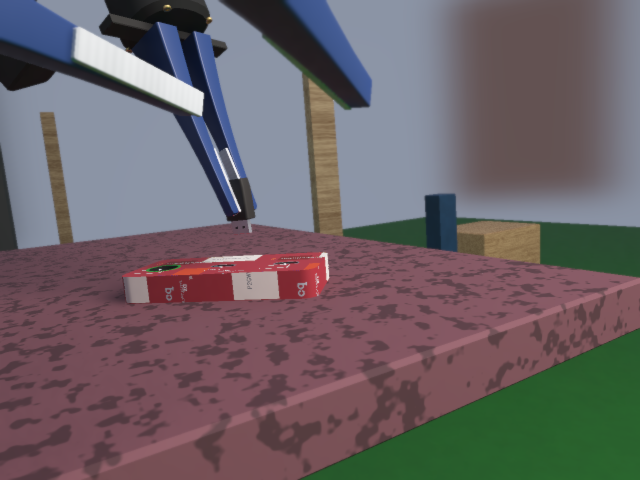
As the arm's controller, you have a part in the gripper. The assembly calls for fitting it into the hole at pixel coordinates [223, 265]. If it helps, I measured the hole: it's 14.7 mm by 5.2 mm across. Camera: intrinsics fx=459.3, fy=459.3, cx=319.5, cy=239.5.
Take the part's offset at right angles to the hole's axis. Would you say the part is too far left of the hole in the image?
No

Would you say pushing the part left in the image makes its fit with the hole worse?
No

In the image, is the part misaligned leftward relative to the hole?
No

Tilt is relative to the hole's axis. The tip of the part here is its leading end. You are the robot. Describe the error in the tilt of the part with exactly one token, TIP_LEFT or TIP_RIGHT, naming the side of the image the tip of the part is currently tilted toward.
TIP_RIGHT

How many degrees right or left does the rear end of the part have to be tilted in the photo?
4° right.

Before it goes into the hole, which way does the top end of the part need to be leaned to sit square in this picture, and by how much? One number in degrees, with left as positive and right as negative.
-4°
